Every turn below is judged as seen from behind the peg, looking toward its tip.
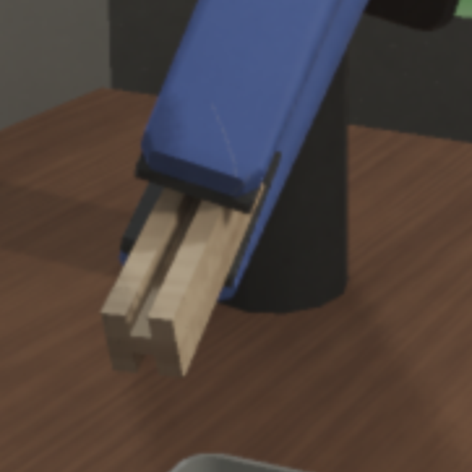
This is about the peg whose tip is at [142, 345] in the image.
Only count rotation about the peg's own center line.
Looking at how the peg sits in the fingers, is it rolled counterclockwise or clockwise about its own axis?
Clockwise
